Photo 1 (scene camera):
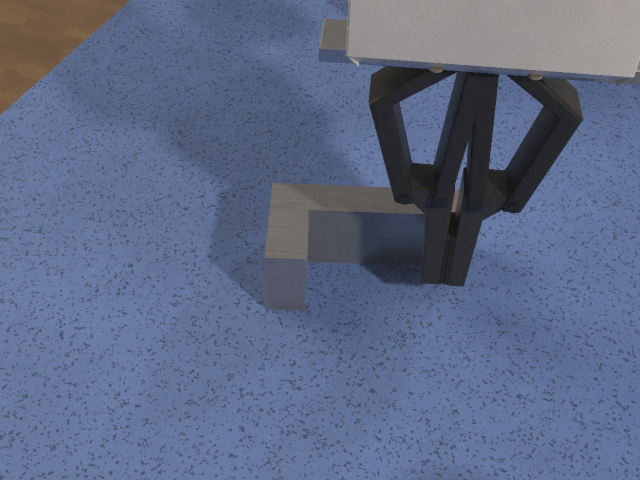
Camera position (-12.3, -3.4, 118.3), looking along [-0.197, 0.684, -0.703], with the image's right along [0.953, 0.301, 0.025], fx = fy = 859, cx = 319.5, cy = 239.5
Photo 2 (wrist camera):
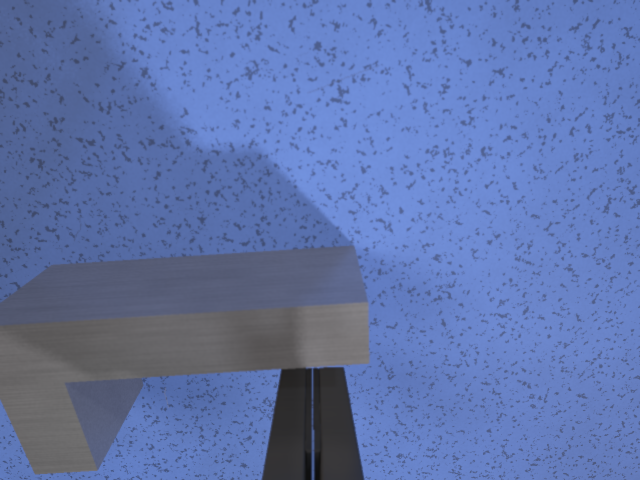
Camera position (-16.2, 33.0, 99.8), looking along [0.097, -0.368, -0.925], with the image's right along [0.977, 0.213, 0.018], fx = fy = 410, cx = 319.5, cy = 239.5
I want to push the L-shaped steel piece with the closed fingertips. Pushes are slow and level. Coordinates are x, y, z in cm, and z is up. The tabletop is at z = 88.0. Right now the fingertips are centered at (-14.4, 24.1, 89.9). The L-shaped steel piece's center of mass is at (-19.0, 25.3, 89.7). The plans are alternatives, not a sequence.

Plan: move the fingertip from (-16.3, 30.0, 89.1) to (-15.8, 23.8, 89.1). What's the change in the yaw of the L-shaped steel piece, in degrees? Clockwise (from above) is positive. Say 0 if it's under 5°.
45

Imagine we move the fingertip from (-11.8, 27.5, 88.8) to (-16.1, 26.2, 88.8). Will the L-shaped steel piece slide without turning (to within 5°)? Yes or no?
Yes

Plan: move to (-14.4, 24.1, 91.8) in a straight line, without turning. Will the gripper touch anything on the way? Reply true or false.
false

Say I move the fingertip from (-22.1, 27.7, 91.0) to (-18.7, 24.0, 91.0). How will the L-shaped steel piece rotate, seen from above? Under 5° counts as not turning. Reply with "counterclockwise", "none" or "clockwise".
counterclockwise

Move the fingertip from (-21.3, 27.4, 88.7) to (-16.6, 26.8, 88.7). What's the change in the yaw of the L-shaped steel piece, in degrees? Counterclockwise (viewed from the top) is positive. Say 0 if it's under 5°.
-11
